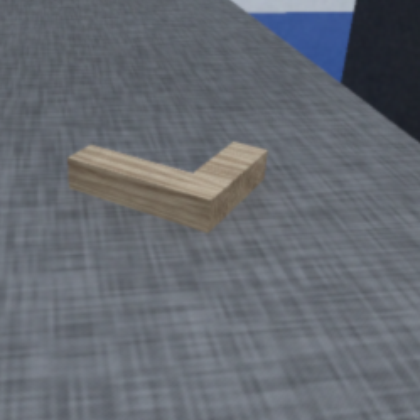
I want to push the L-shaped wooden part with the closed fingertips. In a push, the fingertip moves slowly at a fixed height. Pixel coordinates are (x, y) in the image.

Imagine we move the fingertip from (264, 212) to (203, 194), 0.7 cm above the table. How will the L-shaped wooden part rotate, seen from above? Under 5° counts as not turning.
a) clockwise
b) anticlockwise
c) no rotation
c

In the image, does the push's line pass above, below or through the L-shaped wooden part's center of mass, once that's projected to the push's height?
Through it

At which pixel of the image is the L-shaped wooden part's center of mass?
(177, 182)
